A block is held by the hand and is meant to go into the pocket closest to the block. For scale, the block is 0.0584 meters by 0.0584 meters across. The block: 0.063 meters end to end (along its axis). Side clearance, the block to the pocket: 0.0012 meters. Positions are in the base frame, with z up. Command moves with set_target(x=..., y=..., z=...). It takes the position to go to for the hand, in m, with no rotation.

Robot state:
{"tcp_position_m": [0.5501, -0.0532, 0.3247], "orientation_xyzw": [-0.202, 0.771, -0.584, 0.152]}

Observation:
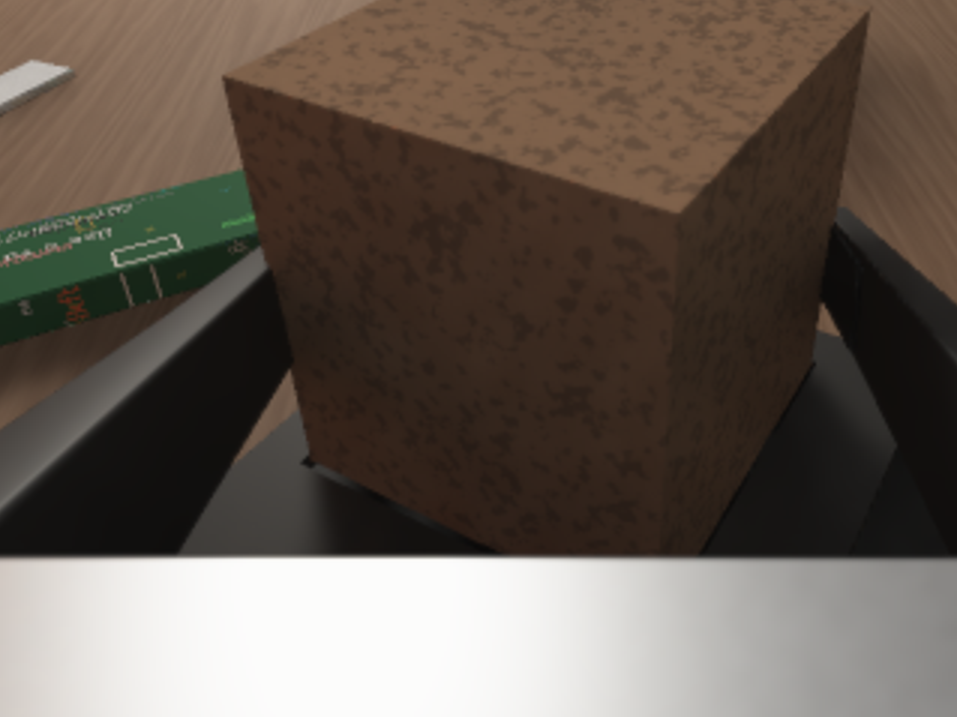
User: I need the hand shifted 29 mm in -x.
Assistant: set_target(x=0.5211, y=-0.0532, z=0.3247)
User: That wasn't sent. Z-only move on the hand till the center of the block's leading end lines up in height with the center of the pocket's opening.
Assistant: set_target(x=0.5501, y=-0.0532, z=0.3243)
